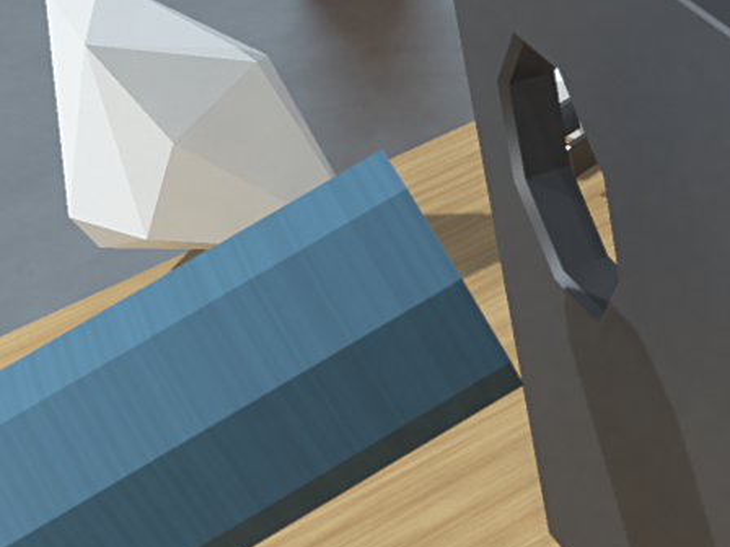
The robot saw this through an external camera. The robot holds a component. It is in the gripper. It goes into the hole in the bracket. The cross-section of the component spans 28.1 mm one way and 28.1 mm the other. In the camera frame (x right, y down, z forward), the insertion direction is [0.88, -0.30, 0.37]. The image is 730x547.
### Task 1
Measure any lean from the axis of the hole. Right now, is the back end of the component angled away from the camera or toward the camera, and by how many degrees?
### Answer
Away from the camera, 13 degrees

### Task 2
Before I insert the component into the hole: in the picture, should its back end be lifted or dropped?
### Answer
Lifted

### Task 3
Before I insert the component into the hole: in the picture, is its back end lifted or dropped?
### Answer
Dropped
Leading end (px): [453, 268]
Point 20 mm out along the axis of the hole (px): [386, 230]
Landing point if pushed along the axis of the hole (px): [568, 232]

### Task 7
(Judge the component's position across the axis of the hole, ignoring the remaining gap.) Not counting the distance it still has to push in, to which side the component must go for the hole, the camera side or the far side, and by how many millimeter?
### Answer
To the camera side, 1.7 mm.

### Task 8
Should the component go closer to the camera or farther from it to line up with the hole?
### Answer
Closer
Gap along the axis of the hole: 13.7 mm

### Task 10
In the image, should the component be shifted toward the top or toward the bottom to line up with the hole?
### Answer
Toward the top
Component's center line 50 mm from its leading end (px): [50, 505]
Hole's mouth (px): [556, 178]
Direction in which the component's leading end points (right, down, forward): [0.85, -0.51, 0.13]
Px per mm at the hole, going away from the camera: 2.5
